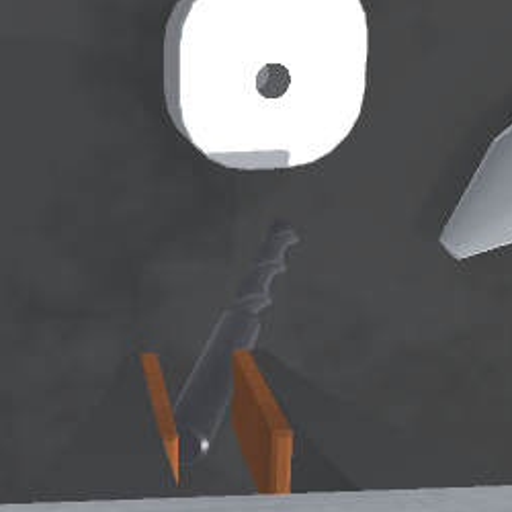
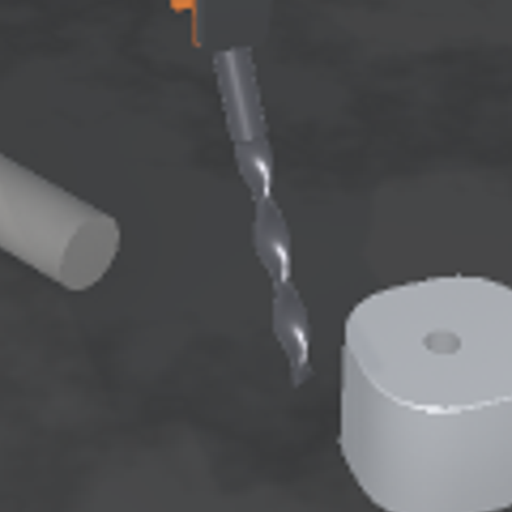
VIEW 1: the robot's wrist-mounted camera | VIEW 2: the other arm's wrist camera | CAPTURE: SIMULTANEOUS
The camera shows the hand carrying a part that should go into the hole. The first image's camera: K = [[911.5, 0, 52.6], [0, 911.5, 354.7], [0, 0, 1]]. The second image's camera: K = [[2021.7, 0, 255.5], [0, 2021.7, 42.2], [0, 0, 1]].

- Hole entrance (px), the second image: (442, 342)
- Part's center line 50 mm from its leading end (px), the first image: (226, 352)
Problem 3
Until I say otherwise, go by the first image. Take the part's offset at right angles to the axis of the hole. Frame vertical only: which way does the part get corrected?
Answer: Toward the top
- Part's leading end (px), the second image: (302, 377)
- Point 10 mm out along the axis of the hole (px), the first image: (285, 85)
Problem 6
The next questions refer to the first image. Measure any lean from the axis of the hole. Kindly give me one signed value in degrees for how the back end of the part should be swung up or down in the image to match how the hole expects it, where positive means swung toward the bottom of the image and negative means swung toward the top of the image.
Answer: -7°
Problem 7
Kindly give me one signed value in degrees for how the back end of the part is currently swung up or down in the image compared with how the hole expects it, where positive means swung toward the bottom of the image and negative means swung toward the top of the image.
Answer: +7°
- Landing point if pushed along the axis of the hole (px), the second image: (302, 386)
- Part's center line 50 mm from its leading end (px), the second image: (237, 81)
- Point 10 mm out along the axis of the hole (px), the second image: (446, 294)
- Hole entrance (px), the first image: (272, 80)
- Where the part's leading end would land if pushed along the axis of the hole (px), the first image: (282, 228)
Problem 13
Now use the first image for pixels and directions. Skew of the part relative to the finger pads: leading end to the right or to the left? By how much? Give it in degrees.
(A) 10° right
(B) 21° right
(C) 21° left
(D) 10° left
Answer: B
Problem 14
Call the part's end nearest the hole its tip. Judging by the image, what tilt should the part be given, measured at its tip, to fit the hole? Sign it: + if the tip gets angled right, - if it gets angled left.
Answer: -20°
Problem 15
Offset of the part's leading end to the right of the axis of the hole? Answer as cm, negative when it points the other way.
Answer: 0.39
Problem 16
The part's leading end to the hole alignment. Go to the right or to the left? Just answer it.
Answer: Left
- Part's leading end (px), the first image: (285, 230)
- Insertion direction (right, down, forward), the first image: [0.02, -0.35, 0.94]
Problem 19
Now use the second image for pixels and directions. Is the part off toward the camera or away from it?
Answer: toward
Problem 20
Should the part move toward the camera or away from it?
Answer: away
